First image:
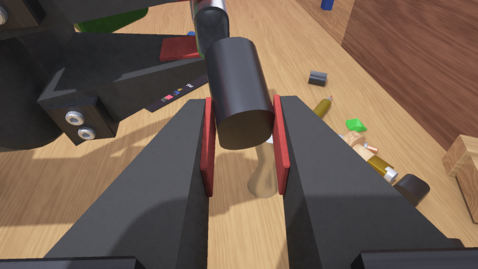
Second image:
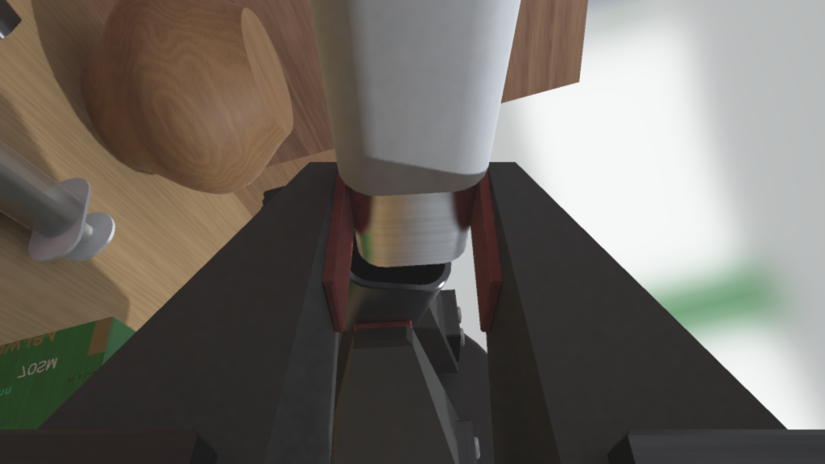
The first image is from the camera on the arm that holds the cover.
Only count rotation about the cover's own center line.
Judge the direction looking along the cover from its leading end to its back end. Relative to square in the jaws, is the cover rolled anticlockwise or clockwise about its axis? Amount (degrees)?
2° anticlockwise

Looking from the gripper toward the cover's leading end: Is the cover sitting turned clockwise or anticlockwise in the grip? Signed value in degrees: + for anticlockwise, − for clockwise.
-2

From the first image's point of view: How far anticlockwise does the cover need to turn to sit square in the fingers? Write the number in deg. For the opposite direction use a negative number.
2

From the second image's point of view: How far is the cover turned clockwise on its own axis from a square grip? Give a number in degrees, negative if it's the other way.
-2
